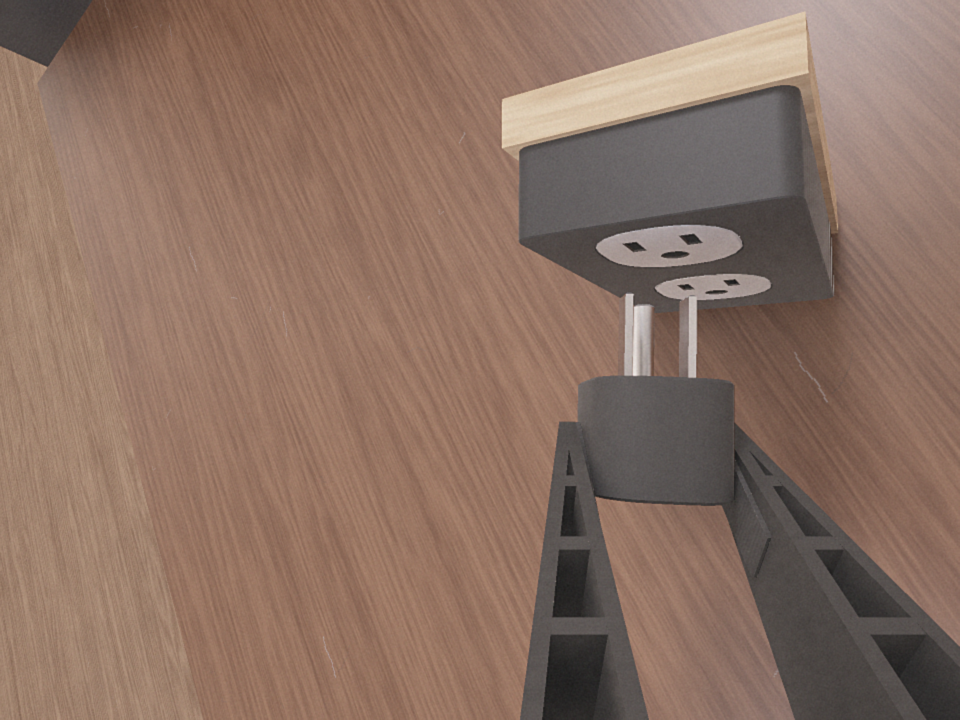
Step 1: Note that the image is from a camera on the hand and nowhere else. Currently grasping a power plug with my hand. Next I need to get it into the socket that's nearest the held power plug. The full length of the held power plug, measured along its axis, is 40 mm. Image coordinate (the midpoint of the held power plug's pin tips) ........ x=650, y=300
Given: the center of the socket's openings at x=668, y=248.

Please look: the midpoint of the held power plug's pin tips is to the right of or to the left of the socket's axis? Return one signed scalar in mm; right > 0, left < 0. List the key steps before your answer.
Tip at x=650, y=300, socket at x=668, y=248
Gap along the axis ≈ 14.6 mm
Pushed straight in, it lands at x=649, y=234
Its miss has a component of 18.8 px left
Scale that way ≈ 4.62 px/mm
Offset = 18.8 / 4.62 = 4.1 mm
Final answer: -4.1
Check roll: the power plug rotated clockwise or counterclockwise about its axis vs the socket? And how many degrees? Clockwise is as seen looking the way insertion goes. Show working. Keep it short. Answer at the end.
Across its tip, its midline runs from x=617, y=299 to x=683, y=302
Matched to the socket, that would run from x=618, y=302 to x=684, y=298
So it's rolled about 31° clockwise
Final answer: 31° clockwise
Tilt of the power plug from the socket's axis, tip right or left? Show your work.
Tip at x=650, y=300
30 mm back along its center line: x=648, y=442
If it were straight, that would be at x=653, y=442
The difference has a component of 4.5 px left
At about 4.96 px/mm, that's 4.5 / 4.96 = 0.9 mm
Its rear end leans asin(0.9 / 30) = 2° that way, so its tip points right
Final answer: Right
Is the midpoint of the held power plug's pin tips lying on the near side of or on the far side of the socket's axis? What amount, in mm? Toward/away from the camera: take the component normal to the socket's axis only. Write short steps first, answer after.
Tip at x=650, y=300, socket at x=668, y=248
Gap along the axis ≈ 14.6 mm
Pushed straight in, it lands at x=649, y=234
Its miss has a component of 15.6 px to the near side
Scale that way ≈ 1.26 px/mm
Offset = 15.6 / 1.26 = 12.4 mm
Final answer: 12.4 mm to the near side
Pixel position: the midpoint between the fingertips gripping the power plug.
x=642, y=441
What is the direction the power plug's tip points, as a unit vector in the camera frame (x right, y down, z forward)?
[0.04, -0.99, 0.11]
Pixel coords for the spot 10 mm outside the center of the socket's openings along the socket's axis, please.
x=669, y=291
